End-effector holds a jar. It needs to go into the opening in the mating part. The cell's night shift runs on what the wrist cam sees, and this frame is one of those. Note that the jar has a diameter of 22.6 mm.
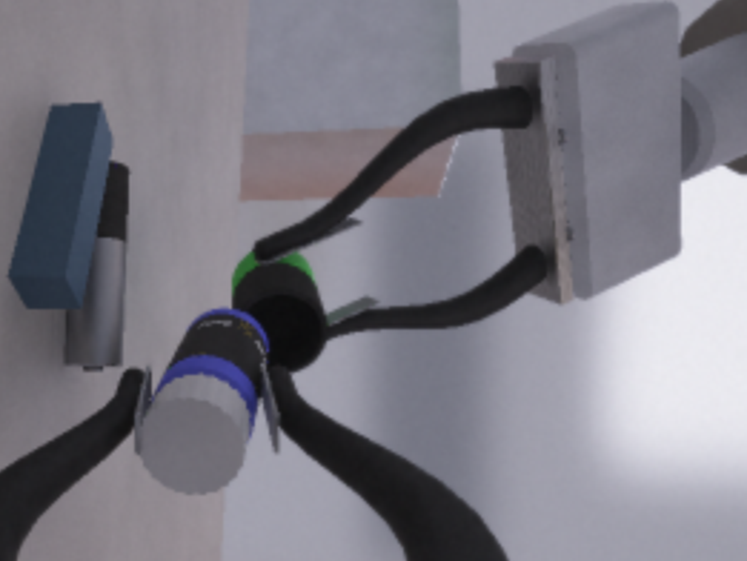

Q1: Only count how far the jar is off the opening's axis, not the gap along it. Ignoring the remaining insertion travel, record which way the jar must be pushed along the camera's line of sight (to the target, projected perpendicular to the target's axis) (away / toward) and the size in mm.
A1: Away, 6.9 mm

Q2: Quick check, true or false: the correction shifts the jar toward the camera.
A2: False

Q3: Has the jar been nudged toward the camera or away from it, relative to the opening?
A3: Toward it

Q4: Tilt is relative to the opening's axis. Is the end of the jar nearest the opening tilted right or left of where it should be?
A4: right

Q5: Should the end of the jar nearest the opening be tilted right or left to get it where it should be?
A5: left

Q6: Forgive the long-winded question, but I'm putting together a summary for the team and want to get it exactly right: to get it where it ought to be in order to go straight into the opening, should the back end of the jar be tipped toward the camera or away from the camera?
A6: Away

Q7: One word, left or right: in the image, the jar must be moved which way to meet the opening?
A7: right
